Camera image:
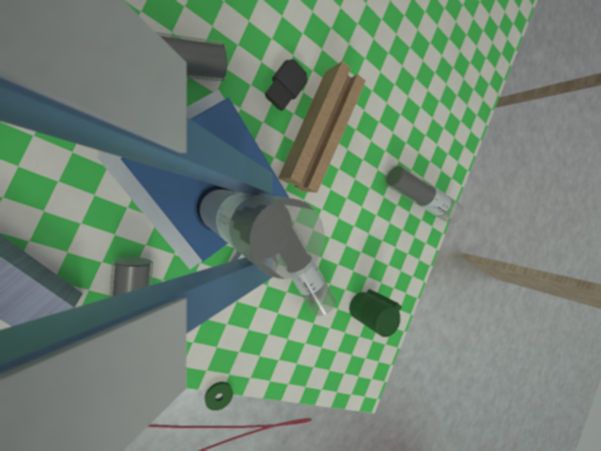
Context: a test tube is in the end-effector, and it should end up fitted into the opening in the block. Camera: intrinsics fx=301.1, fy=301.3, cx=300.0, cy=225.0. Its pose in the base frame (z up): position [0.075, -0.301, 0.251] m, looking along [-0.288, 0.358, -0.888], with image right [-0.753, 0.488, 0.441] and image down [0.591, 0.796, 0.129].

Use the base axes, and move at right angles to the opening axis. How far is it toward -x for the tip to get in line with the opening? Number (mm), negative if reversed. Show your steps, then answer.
Move to the right ≈ 0.6 mm, along [-0.84, 0.54, 0.00]
Move toward the bottom of the picture ≈ -1.4 mm, along [0.54, 0.84, 0.00]
x: 0.6 × -0.84 + -1.4 × 0.54 = -1.3 mm
So: +1.3

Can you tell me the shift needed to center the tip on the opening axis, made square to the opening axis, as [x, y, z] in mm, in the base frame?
[-1.2, -0.8, 0.0]

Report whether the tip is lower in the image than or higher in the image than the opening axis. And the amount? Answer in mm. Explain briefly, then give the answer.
Tip at [221, 210], opening at [219, 207]
Gap along the axis ≈ 7.3 mm
Pushed straight in, it lands at [219, 209]
Its miss has a component of 1.9 px toward the bottom of the picture
Scale that way ≈ 1.4 px/mm
Offset = 1.9 / 1.4 = 1.4 mm
So: Lower, 1.4 mm

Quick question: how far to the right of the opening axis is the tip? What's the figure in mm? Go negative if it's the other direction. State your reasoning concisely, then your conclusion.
Tip at [221, 210], opening at [219, 207]
Gap along the axis ≈ 7.3 mm
Pushed straight in, it lands at [219, 209]
Its miss has a component of 0.9 px to the left
Scale that way ≈ 1.42 px/mm
Offset = 0.9 / 1.42 = 0.6 mm
So: -0.6

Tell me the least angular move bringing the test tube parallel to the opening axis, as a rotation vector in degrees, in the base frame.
[0, 0, 0]

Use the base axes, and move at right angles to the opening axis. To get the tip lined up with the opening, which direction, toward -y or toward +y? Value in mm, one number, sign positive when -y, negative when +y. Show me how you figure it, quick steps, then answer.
Move to the right ≈ 0.6 mm, along [-0.84, 0.54, 0.00]
Move toward the bottom of the picture ≈ -1.4 mm, along [0.54, 0.84, 0.00]
y: 0.6 × 0.54 + -1.4 × 0.84 = -0.9 mm
So: +0.9

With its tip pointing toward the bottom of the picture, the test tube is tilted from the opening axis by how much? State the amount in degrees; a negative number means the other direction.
0
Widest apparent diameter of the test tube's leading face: 37 px
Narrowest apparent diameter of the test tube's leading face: 37 px
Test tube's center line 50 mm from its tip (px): [239, 218]
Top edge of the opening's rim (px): [219, 185]
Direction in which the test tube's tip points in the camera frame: [-0.44, -0.13, 0.89]
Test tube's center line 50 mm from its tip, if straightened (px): [240, 218]
